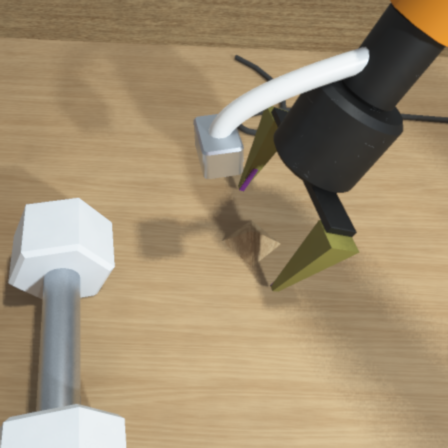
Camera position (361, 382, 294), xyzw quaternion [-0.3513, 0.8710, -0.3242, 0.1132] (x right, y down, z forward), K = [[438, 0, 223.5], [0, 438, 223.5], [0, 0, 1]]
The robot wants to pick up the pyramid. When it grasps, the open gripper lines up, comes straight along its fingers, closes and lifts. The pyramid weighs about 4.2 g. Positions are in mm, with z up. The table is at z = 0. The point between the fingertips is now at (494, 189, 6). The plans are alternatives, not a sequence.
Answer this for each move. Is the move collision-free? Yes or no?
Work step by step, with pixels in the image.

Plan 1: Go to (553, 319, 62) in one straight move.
Path of the gripper's tip: (255, 234) to (67, 241)
Height above the table: 6 mm to 62 mm
Nothing is in the way.
Answer: Yes

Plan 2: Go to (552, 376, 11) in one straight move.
Path of the gripper's tip: (255, 234) to (14, 334)
Height above the table: 6 mm to 11 mm
After 129 mm, a finger hits the dumbbell at (107, 221).
Answer: No
